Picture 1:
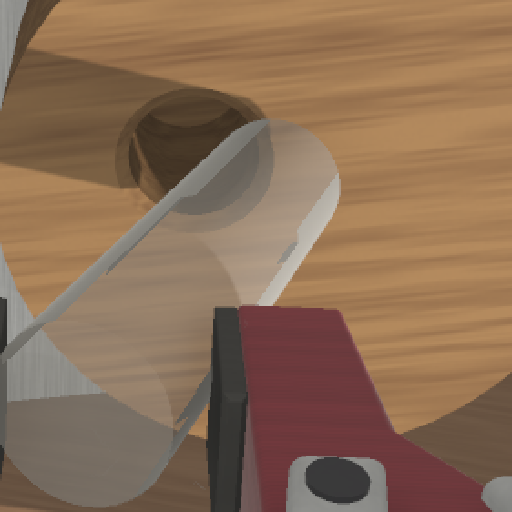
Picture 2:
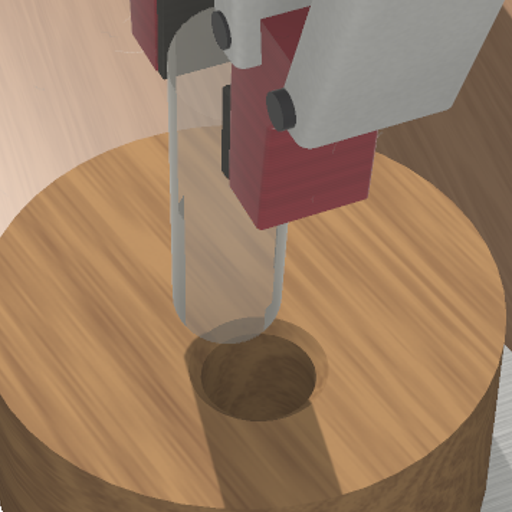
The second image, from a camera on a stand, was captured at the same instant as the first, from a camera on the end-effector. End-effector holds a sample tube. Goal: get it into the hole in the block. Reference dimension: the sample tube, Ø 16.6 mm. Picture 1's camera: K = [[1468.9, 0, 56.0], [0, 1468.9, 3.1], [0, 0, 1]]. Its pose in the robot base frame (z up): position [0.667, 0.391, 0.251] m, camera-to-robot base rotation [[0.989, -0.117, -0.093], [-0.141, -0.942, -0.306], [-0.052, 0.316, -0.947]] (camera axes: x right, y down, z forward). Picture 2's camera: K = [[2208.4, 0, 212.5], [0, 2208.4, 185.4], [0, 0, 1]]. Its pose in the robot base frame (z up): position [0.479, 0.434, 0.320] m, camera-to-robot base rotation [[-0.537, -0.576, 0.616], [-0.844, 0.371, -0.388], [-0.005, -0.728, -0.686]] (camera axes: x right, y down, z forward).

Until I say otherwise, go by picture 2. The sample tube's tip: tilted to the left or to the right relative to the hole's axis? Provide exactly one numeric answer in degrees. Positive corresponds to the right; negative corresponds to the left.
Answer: -1

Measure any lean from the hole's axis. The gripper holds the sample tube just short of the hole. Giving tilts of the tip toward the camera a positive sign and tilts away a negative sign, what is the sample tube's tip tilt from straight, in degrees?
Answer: -20°

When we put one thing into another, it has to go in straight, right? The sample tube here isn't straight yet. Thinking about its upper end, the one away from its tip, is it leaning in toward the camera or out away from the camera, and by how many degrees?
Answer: In toward the camera, 20 degrees.

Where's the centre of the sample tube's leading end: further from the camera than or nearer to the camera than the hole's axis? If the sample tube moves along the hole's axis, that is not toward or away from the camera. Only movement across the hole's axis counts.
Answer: Further

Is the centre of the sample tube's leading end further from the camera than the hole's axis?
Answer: Yes
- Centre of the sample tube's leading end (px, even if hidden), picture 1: [277, 179]
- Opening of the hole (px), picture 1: [194, 161]
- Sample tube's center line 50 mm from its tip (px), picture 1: [158, 320]
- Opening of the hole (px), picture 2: [258, 367]
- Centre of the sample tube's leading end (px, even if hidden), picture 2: [227, 296]
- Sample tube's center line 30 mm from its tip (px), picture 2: [229, 210]
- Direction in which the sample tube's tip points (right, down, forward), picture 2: [-0.01, 0.44, 0.90]
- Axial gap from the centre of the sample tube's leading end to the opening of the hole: 6.0 mm
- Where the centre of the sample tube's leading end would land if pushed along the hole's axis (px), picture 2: [227, 322]
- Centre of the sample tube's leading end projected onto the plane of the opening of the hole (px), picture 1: [273, 160]
